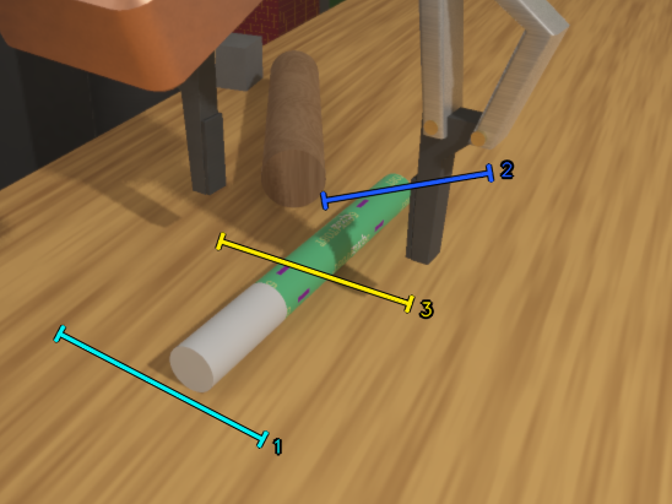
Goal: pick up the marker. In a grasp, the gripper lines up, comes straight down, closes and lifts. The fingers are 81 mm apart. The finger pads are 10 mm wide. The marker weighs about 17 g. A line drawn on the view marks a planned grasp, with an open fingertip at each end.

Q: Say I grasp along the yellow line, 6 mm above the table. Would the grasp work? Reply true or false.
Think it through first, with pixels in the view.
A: Open fingertips: (220, 241) and (409, 303)
Way in: clear.
The fingers overlap it by 10 mm from their tips.
Width at the pads: 15 mm
Once gripped, the pads press on it head-on.
Weight: about 17 g
Center of mass: (312, 264), 1 mm horizontally from the middle of where it's gripped
The pads can hold that.
Answer: true
